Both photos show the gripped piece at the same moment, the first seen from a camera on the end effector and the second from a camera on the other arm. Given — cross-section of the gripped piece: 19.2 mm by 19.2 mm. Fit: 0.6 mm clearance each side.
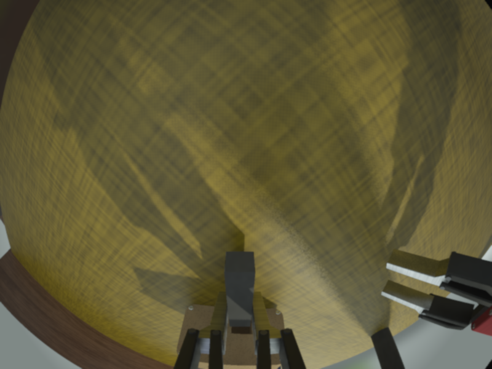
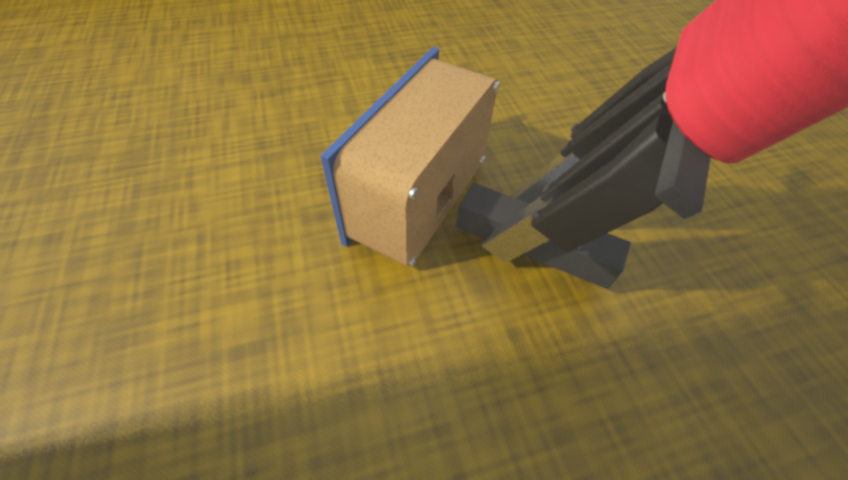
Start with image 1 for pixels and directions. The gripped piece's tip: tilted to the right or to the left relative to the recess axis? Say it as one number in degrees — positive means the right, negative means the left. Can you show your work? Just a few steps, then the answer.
Tip at x=239, y=318
50 mm back along its center line: x=239, y=292
If it were straight, that would be at x=242, y=292
The difference has a component of 2.6 px to the left
At about 1.28 px/mm, that's 2.6 / 1.28 = 2.0 mm
Its rear end leans asin(2.0 / 50) = 2° that way, so its tip points to the right
So: 2

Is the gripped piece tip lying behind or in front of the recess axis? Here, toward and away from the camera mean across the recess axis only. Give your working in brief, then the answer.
Image 1: tip at x=239, y=318, recess at x=241, y=324
Image 2: tip at x=464, y=204, recess at x=445, y=197
Let g be the gap along the axis, d the offset away from image 1's camera, and s the offset to the right in image 1
s ≈ -2.6 mm
In image 1 it looks 6.6 mm out along the axis: 0.4 g + 0.92 d + 0.01 s = 6.6
In image 2 it looks 11.4 mm out along the axis: 0.97 g + 0.19 d - 0.18 s = 11.4
Solving: g = 10.8 mm, d = 2.5 mm
So: behind

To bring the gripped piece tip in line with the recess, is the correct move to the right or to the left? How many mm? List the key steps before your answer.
Tip at x=239, y=318, recess at x=241, y=324
Gap along the axis ≈ 10.8 mm
Pushed straight in, it lands at x=239, y=322
Its miss has a component of 2.6 px to the left
Scale that way ≈ 1.0 px/mm
Offset = 2.6 / 1.0 = 2.6 mm
So: 2.6 mm right
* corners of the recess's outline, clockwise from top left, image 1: x=232, y=316, x=251, y=316, x=252, y=333, x=231, y=333
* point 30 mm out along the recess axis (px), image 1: x=243, y=312
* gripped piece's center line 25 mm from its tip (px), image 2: x=505, y=221
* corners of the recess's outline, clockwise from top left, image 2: x=455, y=173, x=452, y=197, x=435, y=220, x=437, y=196
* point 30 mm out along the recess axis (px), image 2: x=494, y=218
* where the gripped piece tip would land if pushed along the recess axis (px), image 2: x=447, y=197
